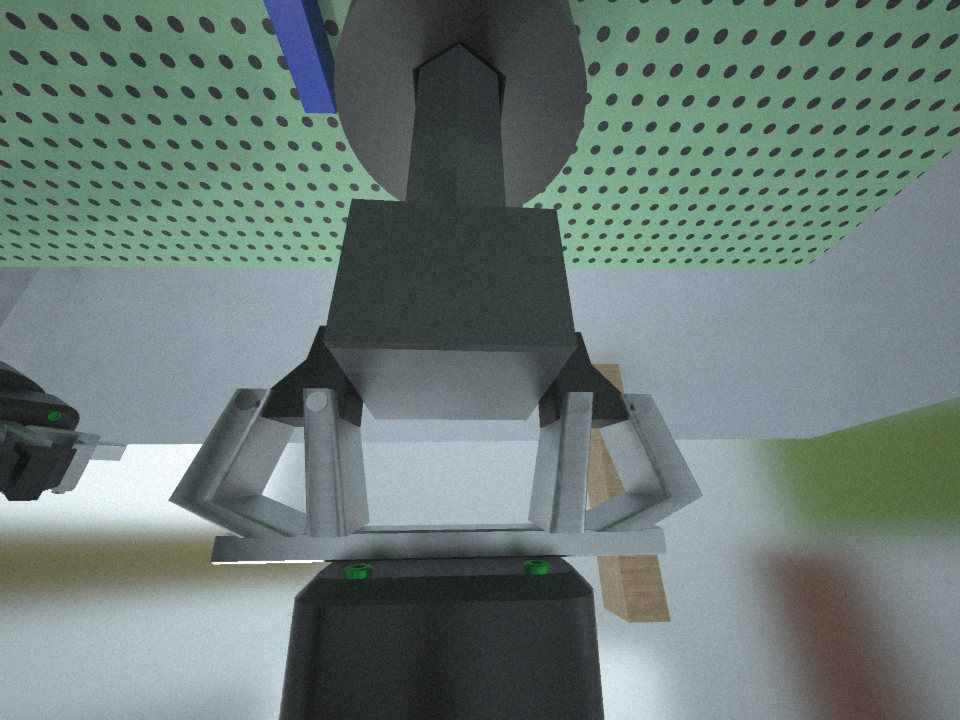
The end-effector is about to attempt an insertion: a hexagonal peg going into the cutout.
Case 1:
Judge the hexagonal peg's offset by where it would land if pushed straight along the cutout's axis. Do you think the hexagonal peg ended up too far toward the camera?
Yes

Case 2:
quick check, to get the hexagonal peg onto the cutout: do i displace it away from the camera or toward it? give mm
away from the camera, 3 mm

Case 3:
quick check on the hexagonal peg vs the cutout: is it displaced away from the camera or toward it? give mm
toward the camera, 3 mm
